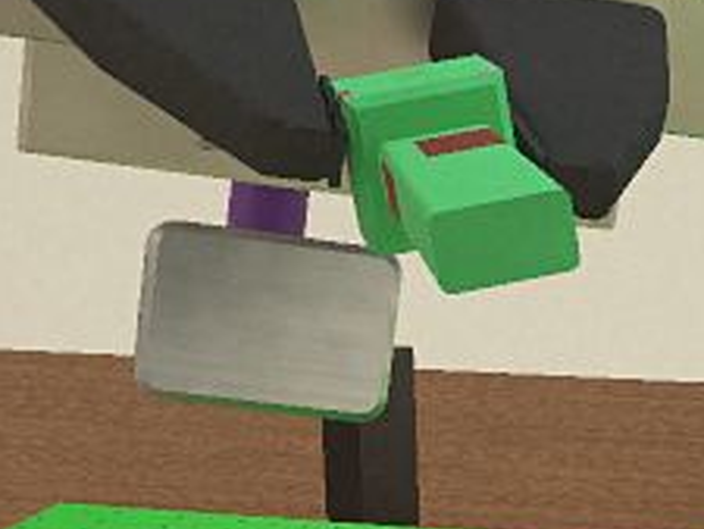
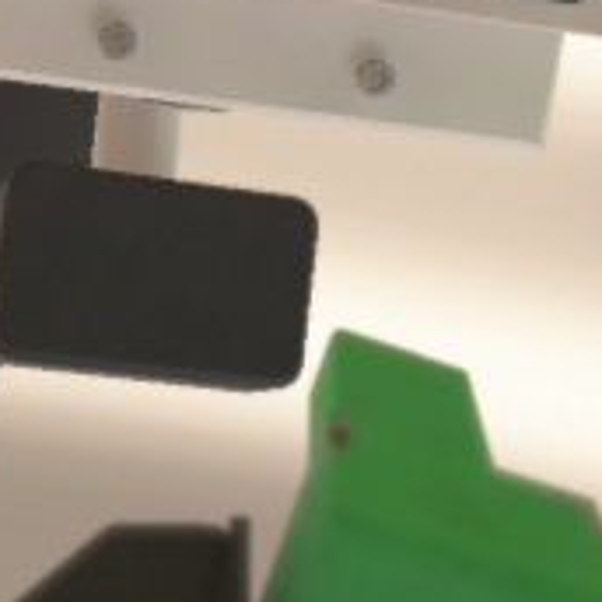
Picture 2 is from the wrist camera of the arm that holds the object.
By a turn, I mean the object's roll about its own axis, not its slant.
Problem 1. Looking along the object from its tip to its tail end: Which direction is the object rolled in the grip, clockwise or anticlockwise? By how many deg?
19° anticlockwise
